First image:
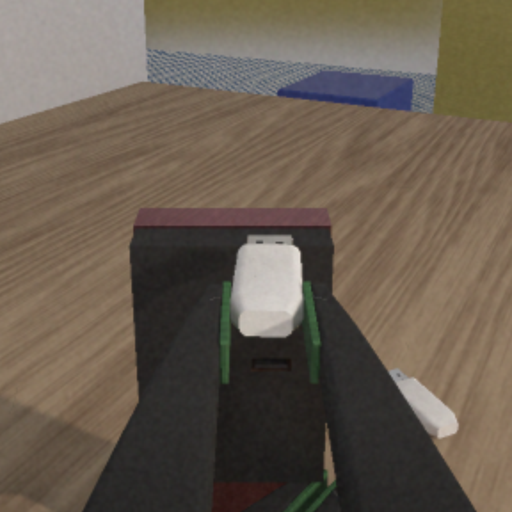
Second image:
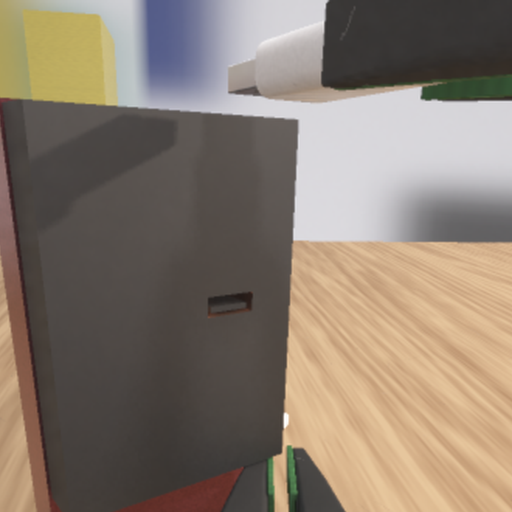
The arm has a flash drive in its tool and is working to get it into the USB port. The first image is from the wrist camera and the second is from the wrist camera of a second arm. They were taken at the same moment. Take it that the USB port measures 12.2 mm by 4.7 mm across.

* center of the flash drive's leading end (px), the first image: (269, 242)
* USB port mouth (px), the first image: (271, 365)
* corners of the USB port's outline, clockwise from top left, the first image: (251, 358), (291, 358), (291, 371), (251, 371)
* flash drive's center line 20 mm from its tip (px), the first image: (268, 271)
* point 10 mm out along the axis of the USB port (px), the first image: (272, 384)
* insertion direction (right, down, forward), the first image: [0.00, -0.35, 0.94]
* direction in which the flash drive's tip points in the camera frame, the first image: [0.05, -0.29, 0.95]
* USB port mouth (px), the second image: (230, 304)
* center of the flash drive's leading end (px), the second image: (254, 82)
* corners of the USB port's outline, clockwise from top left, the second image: (207, 297), (252, 291), (252, 310), (207, 318)
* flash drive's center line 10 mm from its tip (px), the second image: (286, 75)
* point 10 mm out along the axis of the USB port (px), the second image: (255, 314)
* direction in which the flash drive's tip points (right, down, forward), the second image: [-0.55, -0.28, 0.78]
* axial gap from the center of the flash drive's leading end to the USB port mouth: 9.3 mm
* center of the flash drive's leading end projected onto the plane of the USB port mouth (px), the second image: (227, 86)
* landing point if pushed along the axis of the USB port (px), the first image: (268, 229)
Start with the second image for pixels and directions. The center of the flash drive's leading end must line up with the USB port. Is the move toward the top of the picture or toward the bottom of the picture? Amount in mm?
44.2 mm down
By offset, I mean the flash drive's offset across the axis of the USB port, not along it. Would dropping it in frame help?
Yes
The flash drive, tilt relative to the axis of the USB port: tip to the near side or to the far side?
far side
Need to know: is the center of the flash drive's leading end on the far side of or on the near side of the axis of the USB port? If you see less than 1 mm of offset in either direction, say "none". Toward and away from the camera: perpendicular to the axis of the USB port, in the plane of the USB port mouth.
near side
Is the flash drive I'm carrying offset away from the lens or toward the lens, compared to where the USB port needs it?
It's offset toward the lens.
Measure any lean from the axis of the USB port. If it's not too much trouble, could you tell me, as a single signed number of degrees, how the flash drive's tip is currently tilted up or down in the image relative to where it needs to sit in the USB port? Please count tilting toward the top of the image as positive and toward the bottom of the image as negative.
-3°
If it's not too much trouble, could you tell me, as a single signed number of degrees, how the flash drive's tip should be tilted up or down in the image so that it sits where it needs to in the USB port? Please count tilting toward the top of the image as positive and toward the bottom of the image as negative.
+3°
